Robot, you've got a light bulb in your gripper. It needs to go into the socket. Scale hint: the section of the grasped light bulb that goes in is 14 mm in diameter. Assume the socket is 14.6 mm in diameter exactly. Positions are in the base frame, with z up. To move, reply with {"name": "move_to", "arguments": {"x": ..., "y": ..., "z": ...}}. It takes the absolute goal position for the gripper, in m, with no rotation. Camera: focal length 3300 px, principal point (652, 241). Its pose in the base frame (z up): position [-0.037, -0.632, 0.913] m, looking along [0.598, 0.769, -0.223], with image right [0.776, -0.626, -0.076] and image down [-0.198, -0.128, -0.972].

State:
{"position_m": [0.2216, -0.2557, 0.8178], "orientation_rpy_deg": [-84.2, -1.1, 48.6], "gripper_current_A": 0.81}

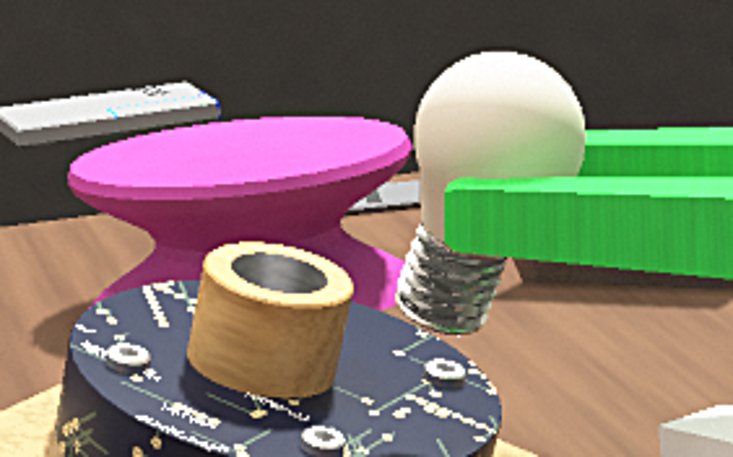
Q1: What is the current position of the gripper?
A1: [0.2216, -0.2557, 0.8178]
